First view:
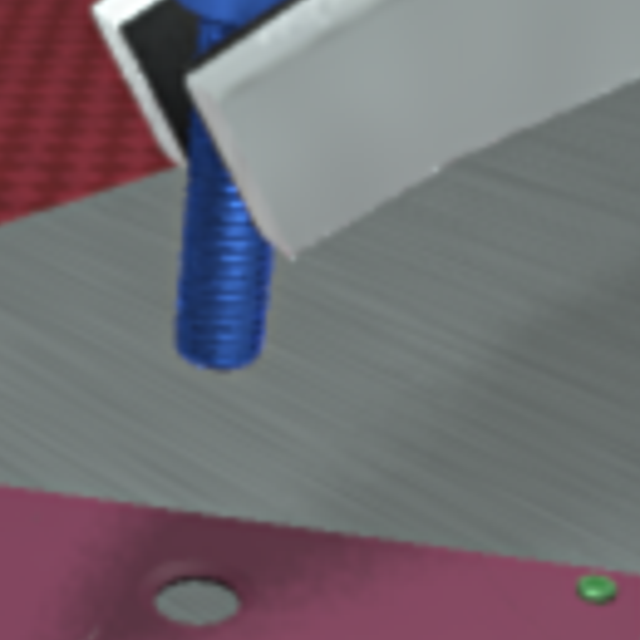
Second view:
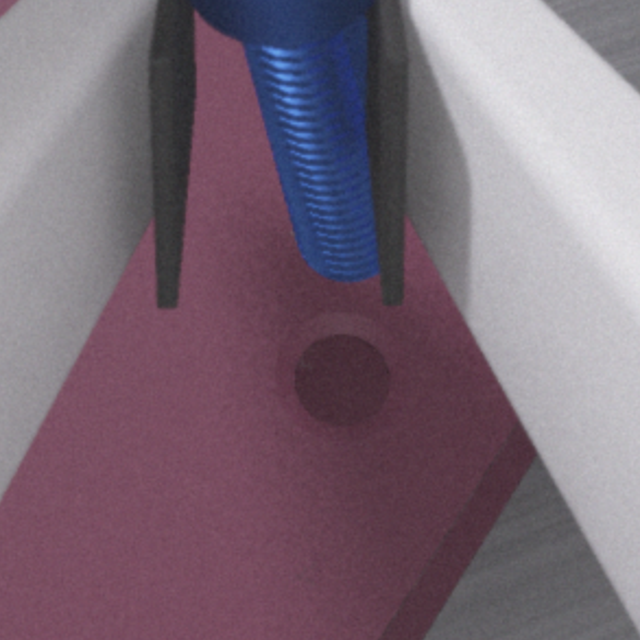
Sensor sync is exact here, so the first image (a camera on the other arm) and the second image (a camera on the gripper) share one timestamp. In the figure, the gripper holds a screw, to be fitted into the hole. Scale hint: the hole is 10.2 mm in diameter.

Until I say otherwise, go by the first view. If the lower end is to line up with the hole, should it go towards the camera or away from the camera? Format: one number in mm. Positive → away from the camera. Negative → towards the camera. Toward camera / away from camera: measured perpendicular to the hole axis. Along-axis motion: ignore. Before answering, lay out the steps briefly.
The first view: lower end at (217, 347), hole at (197, 592)
The second view: lower end at (351, 235), hole at (342, 375)
Let g be the gap along the axis, d the offset away from the first view's camera, and s the offset to the right in the first view
s ≈ 1.4 mm
In the first view it looks 26.9 mm out along the axis: 0.82 g + 0.57 d = 26.9
In the second view it looks 0.1 mm across the axis (right is positive): 0.94 d - 0.34 s = 0.1
Solving: g = 32.4 mm, d = 0.6 mm
Answer: -0.6
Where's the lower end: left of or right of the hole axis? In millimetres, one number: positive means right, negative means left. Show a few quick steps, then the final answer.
Lower end at (217, 347), hole at (197, 592)
Gap along the axis ≈ 32.3 mm
Pushed straight in, it lands at (209, 590)
Its miss has a component of 11.6 px right
Scale that way ≈ 8.41 px/mm
Offset = 11.6 / 8.41 = 1.4 mm
Answer: 1.4
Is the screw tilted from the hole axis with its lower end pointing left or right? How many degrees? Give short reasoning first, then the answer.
Lower end at (217, 347)
30 mm back along its center line: (243, 94)
If it were straight, that would be at (227, 78)
The difference has a component of 16.4 px right
At about 10.13 px/mm, that's 16.4 / 10.13 = 1.6 mm
Its upper end leans asin(1.6 / 30) = 3° that way, so its lower end points left
Answer: Left, 3 deg
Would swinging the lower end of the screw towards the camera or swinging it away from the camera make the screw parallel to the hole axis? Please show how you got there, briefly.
If it were straight, the screw would be seen about 64° from end-on
It's seen about 56° from end-on
Its upper end leans 64 - 56 = 8° towards the camera, so its lower end points away from the camera
Answer: Towards
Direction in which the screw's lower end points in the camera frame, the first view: [-0.01, 0.77, 0.64]
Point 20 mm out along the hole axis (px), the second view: (347, 284)
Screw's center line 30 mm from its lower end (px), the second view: (306, 43)
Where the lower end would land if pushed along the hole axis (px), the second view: (342, 389)
